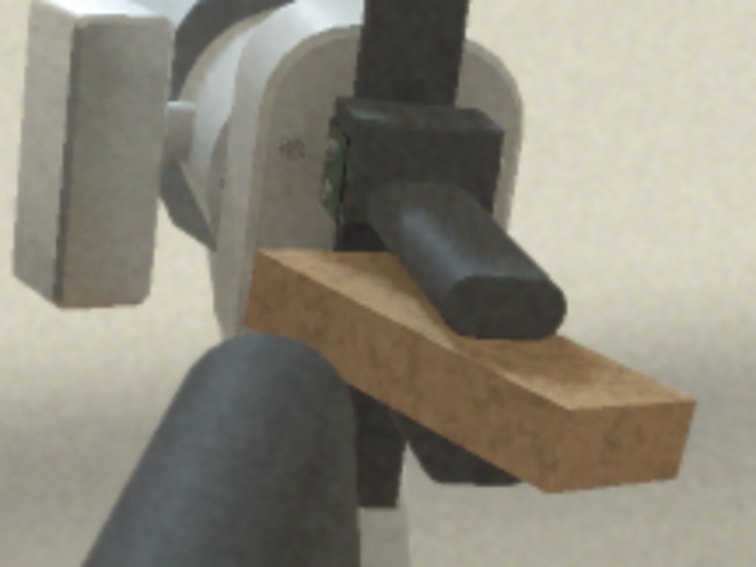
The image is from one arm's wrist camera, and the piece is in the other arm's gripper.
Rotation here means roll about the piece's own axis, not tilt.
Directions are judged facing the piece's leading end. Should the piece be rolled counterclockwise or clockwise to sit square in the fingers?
counterclockwise
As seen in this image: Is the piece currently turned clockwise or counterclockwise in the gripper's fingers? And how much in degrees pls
clockwise, 5.0 degrees
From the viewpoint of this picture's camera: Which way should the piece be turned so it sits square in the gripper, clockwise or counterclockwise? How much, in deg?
counterclockwise, 5.0 degrees
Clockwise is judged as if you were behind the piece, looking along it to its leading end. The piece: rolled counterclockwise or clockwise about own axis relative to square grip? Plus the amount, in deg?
counterclockwise, 5.0 degrees
